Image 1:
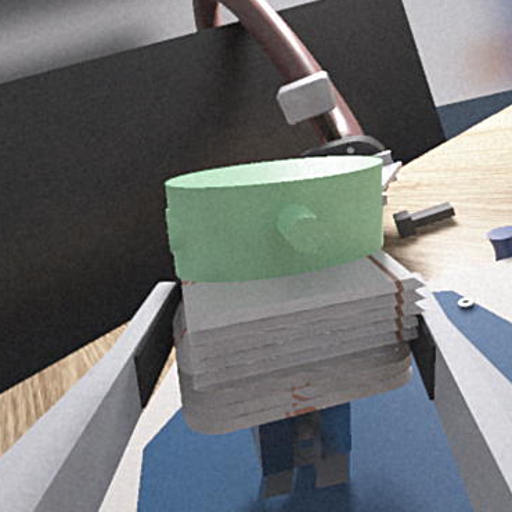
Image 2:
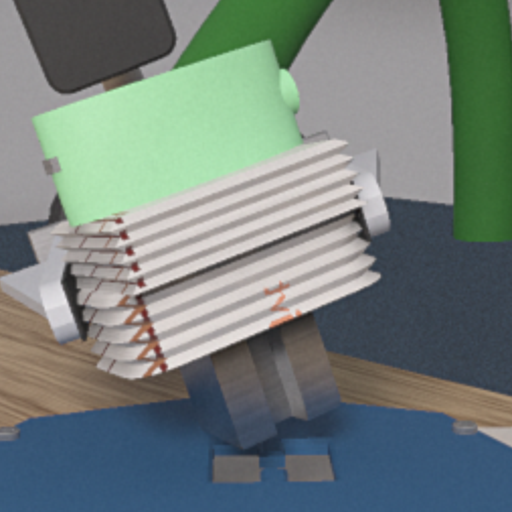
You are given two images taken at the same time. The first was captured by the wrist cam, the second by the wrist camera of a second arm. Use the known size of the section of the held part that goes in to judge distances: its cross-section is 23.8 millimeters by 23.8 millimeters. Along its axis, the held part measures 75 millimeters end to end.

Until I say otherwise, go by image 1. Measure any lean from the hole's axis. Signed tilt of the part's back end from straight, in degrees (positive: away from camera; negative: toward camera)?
-9°
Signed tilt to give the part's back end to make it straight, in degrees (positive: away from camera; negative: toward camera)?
+9°
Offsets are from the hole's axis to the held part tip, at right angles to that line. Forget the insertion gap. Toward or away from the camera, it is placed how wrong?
Too much toward the camera
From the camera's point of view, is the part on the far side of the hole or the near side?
The near side
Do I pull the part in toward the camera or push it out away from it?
Push it out away from the camera, 2 mm.
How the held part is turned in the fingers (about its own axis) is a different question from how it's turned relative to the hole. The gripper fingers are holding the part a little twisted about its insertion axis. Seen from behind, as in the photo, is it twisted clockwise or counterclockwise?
Counterclockwise
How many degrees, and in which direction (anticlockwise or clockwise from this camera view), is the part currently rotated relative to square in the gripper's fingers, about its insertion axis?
17°, anticlockwise
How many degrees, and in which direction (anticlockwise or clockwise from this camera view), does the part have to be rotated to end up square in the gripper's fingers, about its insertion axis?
17°, clockwise
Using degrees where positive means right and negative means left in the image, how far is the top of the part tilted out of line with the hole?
16°
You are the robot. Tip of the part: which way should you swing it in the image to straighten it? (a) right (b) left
a
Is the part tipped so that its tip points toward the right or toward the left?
Its tip points toward the left.
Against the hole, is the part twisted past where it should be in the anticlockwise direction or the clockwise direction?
anticlockwise
